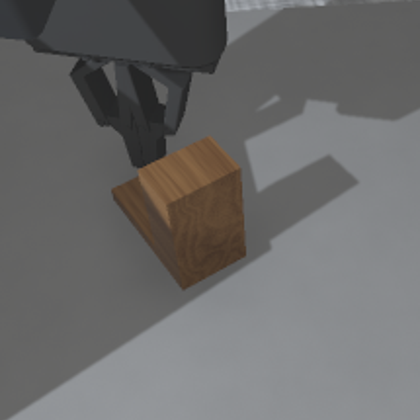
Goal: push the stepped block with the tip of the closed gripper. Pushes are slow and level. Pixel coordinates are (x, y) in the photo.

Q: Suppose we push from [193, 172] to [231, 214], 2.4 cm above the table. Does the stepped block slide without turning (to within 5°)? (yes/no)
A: no
